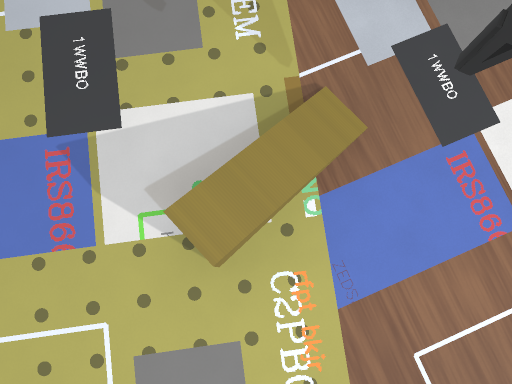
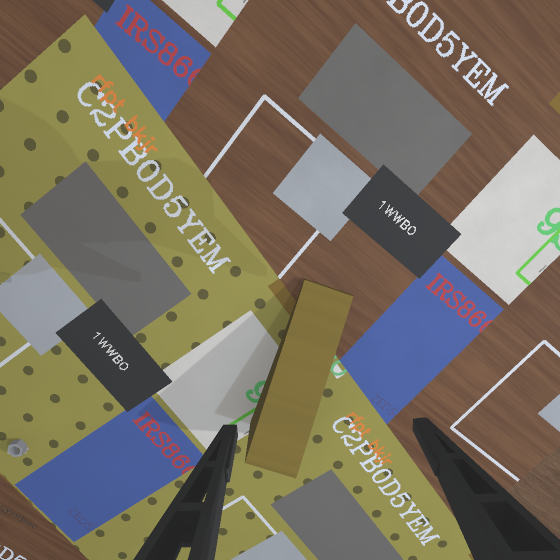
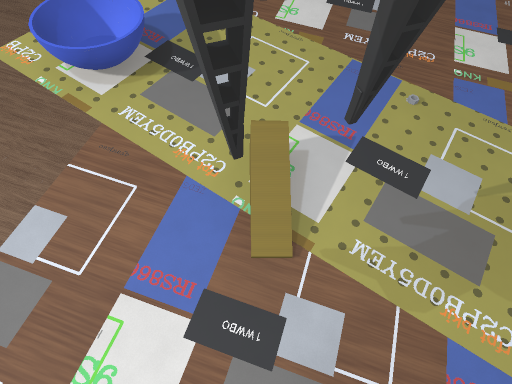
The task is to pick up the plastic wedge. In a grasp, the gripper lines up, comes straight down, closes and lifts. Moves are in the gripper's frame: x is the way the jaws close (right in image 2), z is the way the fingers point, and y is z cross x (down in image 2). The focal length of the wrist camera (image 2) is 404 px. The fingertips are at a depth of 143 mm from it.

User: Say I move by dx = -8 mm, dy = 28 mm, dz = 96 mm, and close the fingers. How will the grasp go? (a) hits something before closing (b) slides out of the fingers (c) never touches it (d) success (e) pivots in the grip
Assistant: d
